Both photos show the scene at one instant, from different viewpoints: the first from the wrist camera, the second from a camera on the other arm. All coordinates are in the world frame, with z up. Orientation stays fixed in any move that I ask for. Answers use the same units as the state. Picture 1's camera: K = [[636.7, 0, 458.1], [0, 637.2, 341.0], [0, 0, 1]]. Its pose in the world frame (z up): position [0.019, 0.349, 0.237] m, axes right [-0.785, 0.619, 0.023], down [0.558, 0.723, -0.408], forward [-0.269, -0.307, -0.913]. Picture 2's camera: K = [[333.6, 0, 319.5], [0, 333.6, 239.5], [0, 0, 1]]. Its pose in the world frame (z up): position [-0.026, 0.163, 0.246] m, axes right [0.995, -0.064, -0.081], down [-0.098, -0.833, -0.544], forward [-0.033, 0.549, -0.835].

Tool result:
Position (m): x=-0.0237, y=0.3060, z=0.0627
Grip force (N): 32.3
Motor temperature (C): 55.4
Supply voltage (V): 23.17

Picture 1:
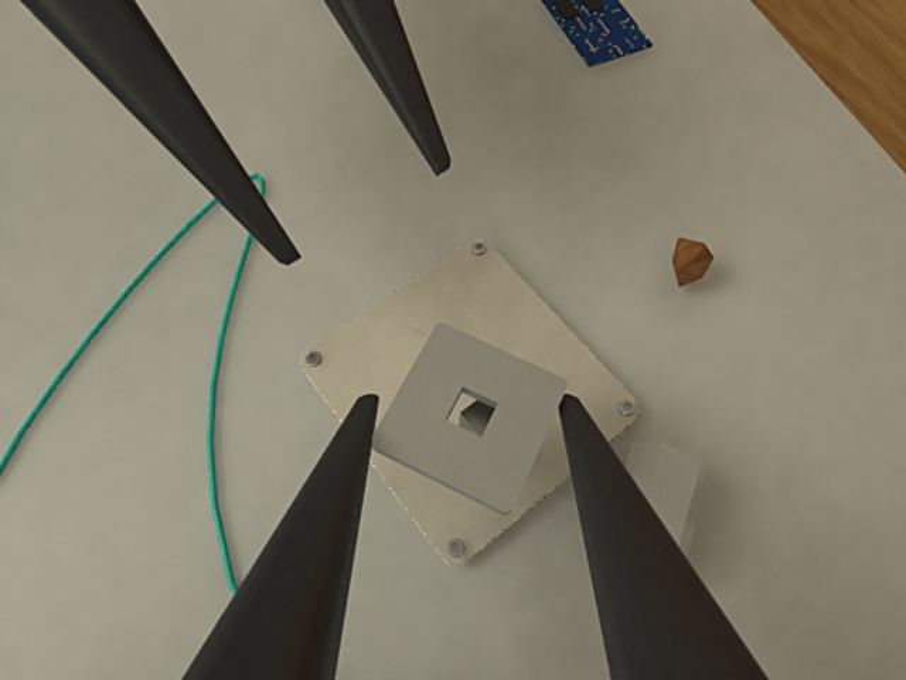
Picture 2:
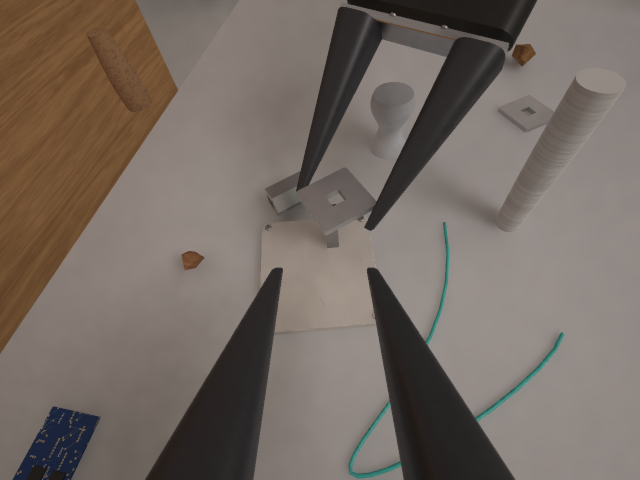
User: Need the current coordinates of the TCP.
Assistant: x=-0.0237, y=0.3060, z=0.0627
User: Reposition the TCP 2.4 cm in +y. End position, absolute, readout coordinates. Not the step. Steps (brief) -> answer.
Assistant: Now at x=-0.0237, y=0.3060, z=0.0627
Move by x=0.0000, y=0.0240, z=0.0000
x: -0.0237 + 0.0000 = -0.0237
y: 0.3060 + 0.0240 = 0.3300
z: 0.0627 + 0.0000 = 0.0627
So: x=-0.0237, y=0.3300, z=0.0627
